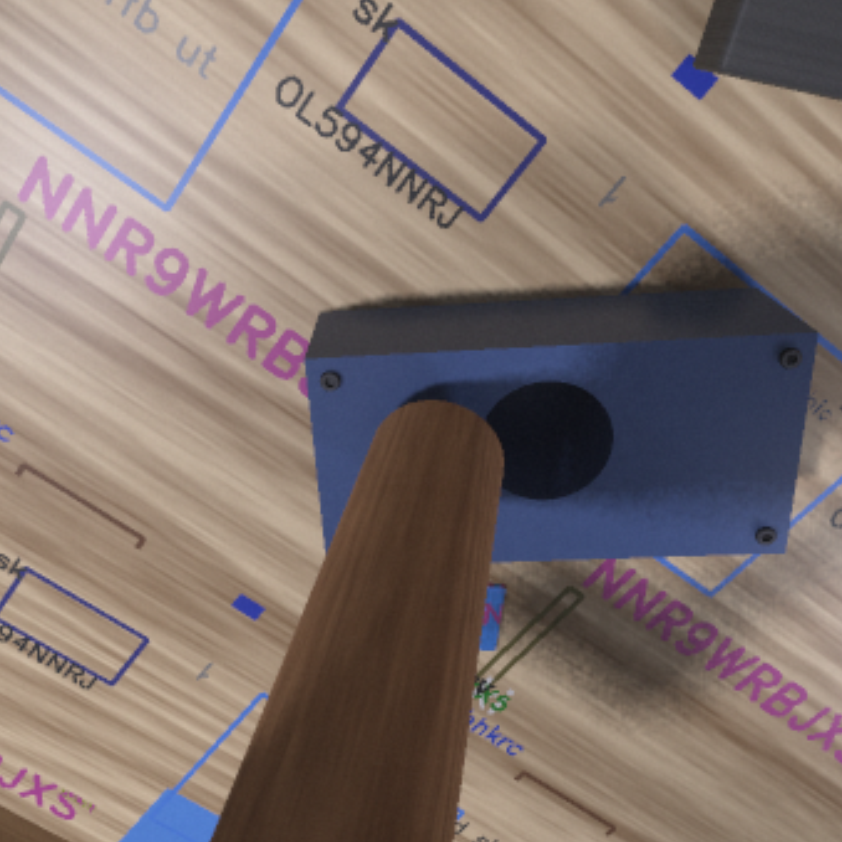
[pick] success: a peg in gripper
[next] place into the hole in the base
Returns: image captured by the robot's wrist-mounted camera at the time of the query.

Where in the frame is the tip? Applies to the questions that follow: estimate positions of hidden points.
(437, 454)
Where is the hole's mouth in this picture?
(545, 442)
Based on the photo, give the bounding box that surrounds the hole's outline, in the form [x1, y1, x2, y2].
[479, 381, 613, 499]
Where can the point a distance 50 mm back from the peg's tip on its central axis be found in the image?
(399, 599)
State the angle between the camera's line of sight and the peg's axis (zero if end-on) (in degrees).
32 degrees
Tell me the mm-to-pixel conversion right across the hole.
4.4
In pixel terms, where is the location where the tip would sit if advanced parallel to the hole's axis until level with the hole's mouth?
(437, 443)
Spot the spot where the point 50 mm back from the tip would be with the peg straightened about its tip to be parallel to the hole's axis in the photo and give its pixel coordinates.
(446, 583)
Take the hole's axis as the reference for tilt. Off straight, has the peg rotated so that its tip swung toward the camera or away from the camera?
Toward the camera
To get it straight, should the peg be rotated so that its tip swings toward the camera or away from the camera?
Away from the camera
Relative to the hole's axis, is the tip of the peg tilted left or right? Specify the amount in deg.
Right, 10 degrees
